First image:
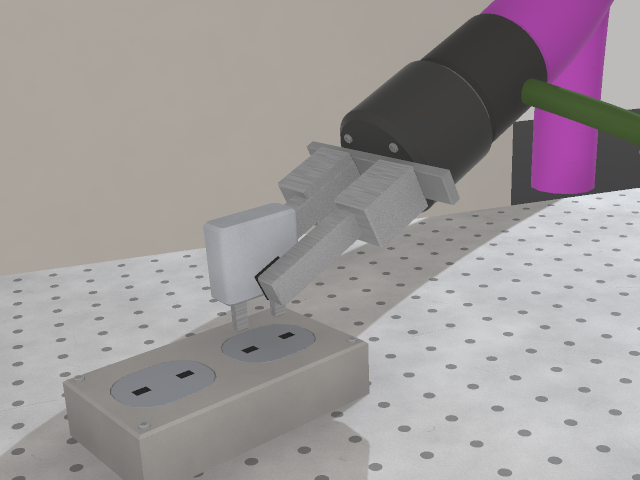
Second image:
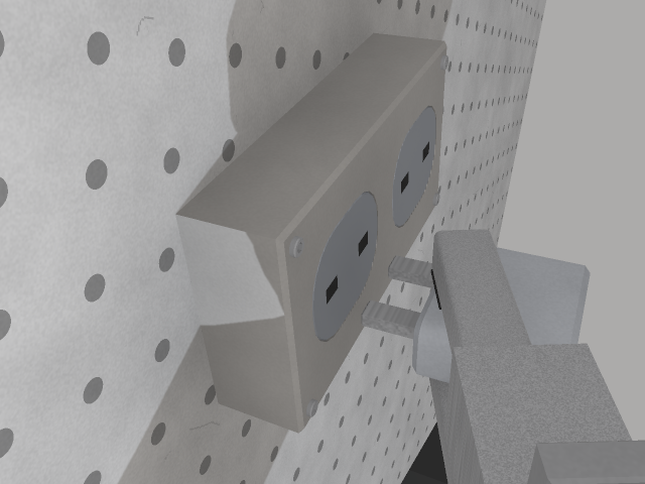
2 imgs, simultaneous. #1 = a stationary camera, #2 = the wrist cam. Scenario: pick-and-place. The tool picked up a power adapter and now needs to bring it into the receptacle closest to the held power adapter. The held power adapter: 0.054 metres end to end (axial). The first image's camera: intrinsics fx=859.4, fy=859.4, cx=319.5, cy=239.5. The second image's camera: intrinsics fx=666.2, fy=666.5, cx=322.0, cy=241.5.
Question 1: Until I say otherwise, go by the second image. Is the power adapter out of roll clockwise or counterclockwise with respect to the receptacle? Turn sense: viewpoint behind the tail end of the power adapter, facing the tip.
clockwise
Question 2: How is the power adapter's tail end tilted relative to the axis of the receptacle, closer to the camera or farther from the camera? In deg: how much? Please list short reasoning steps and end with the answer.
If it were straight, the power adapter would be seen about 74° from end-on
It's seen about 75° from end-on
Its tail end leans 75 - 74 = 1° farther from the camera, so its tip points closer to the camera
Answer: farther, 1°
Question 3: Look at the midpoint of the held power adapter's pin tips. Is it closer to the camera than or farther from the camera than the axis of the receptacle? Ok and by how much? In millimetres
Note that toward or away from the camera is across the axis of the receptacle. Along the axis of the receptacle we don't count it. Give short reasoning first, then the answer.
The second image: tip at [378, 288], receptacle at [348, 265]
The first image: tip at [260, 321], receptacle at [268, 342]
Let g be the gap along the axis, d the offset away from the second image's camera, and s the offset downward in the second image
s ≈ 4.1 mm
In the second image it looks 9.8 mm out along the axis: 0.94 g + 0.33 d = 9.8
In the first image it looks -3.5 mm across the axis (right is positive): -0.99 d + 0.11 s = -3.5
Solving: g = 9.0 mm, d = 4.0 mm
Answer: farther, 4.0 mm
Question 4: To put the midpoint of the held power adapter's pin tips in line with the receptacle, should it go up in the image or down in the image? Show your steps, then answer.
Tip at [378, 288], receptacle at [348, 265]
Gap along the axis ≈ 9.1 mm
Pushed straight in, it lands at [349, 280]
Its miss has a component of 14.3 px down in the image
Scale that way ≈ 3.51 px/mm
Offset = 14.3 / 3.51 = 4.1 mm
Answer: up
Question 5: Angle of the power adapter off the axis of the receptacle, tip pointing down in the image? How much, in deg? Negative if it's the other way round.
1
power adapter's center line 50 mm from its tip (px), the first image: [250, 222]
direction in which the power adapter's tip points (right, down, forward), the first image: [0.07, 0.94, 0.33]
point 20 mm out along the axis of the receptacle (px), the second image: [415, 282]
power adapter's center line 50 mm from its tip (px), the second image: [562, 332]
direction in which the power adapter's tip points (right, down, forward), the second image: [-0.92, -0.20, 0.35]
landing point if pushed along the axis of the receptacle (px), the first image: [261, 339]
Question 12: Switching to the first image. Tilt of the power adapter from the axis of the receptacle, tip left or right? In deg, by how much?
right, 2°
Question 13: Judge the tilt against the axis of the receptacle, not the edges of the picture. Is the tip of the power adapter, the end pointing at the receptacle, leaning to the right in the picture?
Yes
